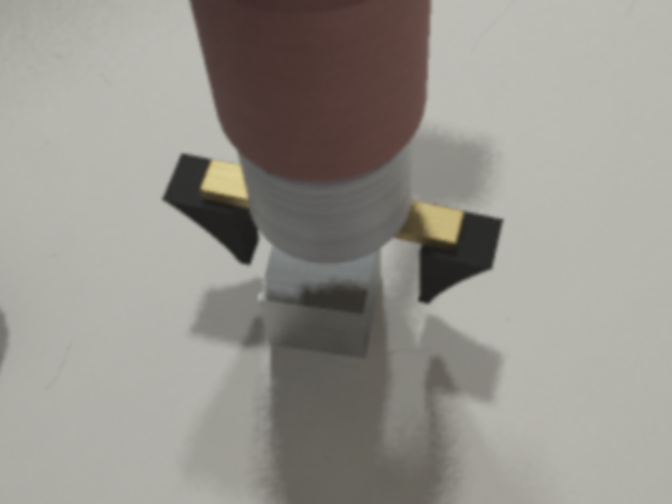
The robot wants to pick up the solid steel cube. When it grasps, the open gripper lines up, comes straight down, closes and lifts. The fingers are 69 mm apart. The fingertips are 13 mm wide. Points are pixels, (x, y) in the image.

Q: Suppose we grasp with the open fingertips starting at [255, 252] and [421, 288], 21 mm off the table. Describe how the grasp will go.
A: It's held firmly, and lifts cleanly.
